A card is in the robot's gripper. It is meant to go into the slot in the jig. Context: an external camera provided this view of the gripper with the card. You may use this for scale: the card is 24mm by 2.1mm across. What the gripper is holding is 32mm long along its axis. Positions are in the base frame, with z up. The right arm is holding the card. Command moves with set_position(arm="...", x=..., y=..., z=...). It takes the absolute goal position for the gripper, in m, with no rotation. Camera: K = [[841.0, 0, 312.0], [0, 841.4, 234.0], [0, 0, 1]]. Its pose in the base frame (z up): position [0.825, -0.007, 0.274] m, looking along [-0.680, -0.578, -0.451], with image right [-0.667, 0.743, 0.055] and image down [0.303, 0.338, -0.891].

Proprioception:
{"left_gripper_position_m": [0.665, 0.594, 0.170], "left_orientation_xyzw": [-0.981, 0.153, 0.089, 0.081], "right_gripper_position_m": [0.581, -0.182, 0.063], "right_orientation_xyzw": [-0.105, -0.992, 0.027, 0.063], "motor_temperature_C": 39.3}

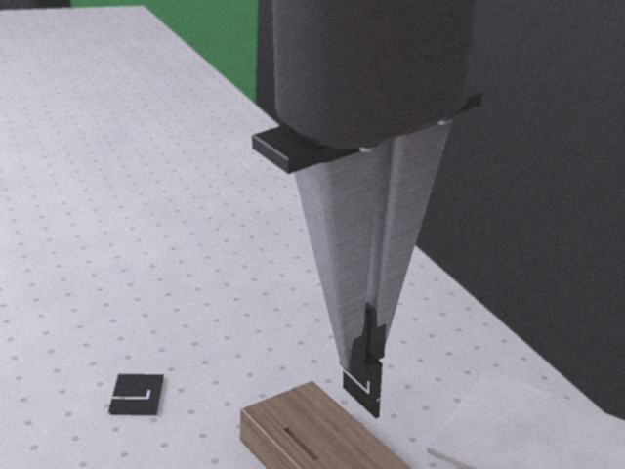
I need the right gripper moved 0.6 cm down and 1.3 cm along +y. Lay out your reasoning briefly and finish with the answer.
Now at [0.581, -0.182, 0.063]
Move by [0.000, 0.013, -0.006]
x: 0.581 + 0.000 = 0.581
y: -0.182 + 0.013 = -0.169
z: 0.063 - 0.006 = 0.057
=> set_position(arm="right", x=0.581, y=-0.169, z=0.057)
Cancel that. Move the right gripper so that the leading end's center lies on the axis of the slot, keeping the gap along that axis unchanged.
set_position(arm="right", x=0.603, y=-0.197, z=0.063)
